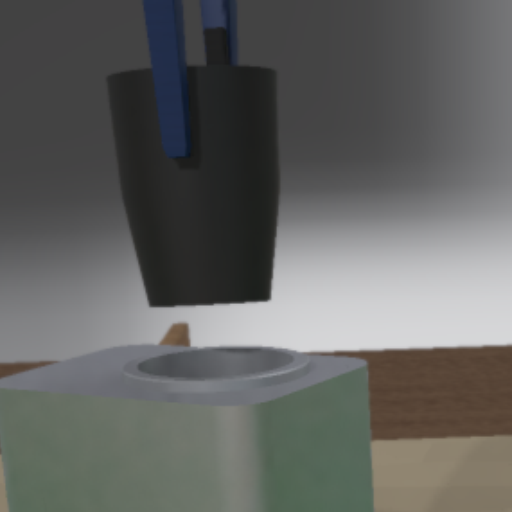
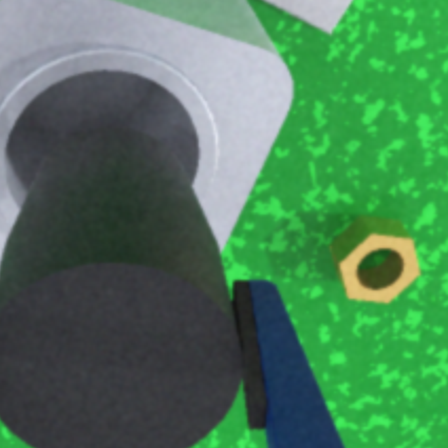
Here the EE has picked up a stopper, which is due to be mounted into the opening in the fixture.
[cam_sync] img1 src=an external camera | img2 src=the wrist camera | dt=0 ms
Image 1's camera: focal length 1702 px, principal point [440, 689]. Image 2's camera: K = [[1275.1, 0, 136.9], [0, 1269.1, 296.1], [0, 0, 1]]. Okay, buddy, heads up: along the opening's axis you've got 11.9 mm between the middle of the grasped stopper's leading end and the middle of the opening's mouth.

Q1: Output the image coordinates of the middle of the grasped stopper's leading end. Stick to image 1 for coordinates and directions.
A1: [210, 304]

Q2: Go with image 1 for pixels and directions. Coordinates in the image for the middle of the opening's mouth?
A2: [215, 362]

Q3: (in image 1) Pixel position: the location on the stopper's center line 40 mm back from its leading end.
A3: [193, 97]

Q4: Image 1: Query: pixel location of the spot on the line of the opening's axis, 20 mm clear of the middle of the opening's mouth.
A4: [208, 263]

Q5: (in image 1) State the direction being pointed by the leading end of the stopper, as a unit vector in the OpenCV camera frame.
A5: [0.05, 0.97, 0.24]

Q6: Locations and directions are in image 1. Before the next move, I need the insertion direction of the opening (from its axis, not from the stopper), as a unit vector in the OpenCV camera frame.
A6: [0.03, 0.93, 0.37]

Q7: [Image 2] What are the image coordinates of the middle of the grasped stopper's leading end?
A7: [111, 197]

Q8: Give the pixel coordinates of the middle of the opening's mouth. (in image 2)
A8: [102, 161]

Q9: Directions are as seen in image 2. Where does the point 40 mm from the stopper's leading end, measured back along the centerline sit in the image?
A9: [111, 352]

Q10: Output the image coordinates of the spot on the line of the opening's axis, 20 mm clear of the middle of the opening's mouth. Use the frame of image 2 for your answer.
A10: [118, 221]

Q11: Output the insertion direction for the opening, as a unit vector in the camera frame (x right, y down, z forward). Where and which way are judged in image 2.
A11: [-0.14, -0.54, 0.83]

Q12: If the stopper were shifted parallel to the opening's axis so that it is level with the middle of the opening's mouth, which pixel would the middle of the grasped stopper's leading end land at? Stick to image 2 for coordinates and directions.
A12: [102, 162]

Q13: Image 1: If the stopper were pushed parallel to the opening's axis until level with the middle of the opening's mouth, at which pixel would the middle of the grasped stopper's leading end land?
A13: [214, 362]

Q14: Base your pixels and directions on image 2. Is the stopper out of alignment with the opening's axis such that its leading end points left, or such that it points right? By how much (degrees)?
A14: right, 7°

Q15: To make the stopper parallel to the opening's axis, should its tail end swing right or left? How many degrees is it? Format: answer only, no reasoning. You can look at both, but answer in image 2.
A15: right, 7°

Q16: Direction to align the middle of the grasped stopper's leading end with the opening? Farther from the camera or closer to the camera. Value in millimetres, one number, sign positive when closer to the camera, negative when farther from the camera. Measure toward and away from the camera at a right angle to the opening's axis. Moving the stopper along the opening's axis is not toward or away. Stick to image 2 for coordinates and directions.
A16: 0
